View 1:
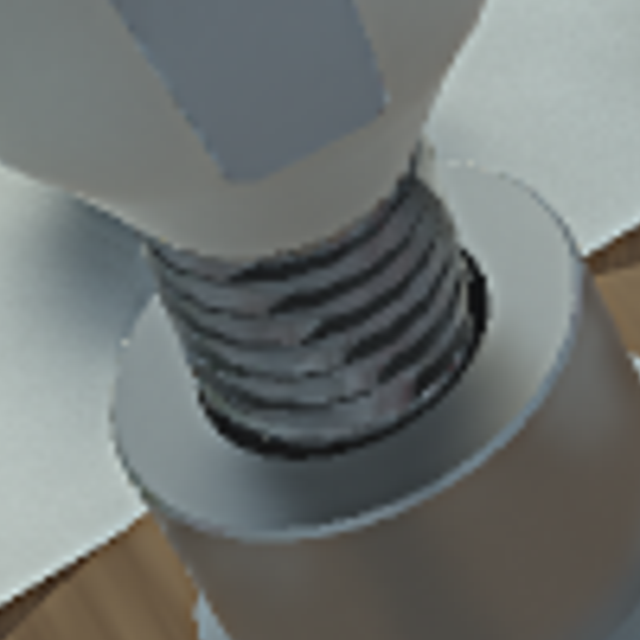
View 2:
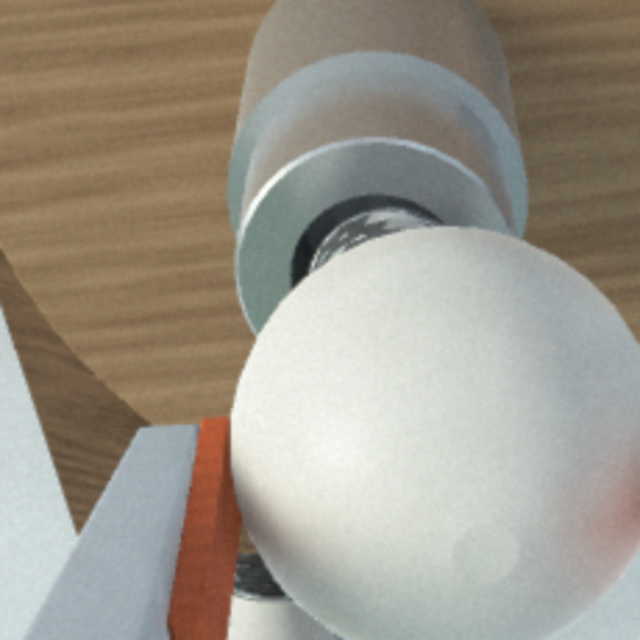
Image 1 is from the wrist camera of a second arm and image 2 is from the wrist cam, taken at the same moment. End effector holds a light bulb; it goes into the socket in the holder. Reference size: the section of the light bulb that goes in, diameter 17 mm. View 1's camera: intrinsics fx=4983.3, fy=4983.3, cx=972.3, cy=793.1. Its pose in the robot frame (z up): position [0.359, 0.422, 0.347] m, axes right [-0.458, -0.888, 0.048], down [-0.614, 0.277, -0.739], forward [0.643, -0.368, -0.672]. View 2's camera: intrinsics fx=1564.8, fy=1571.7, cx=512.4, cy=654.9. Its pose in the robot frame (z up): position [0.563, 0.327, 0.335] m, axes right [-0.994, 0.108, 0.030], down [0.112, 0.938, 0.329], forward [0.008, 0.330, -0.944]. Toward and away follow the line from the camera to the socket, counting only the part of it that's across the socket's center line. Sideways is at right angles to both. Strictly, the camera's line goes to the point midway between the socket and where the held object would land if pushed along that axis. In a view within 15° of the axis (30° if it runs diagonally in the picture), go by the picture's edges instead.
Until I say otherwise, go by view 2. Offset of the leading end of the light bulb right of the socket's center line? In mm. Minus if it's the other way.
1.0
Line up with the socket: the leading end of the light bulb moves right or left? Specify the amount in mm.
1.0 mm left
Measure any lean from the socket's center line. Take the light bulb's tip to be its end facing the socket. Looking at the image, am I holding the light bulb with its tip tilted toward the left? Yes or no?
Yes
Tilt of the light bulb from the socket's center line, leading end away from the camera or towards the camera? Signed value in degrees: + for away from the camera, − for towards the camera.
7
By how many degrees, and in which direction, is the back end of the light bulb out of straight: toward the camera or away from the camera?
7°, toward the camera
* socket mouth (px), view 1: (342, 340)
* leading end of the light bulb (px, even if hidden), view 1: (335, 334)
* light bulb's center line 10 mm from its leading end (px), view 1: (294, 220)
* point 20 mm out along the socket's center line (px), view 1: (206, 94)
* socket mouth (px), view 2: (379, 279)
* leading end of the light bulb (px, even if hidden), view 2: (388, 287)
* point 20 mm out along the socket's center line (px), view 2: (379, 380)
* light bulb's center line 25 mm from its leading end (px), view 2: (425, 387)
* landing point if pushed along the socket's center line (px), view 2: (388, 280)
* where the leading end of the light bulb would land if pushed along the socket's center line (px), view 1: (344, 351)
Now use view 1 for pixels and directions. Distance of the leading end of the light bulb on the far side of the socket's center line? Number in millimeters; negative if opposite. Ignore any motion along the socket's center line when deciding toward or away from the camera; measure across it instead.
-1.0
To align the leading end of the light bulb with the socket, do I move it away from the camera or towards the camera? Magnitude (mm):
1.0 mm away
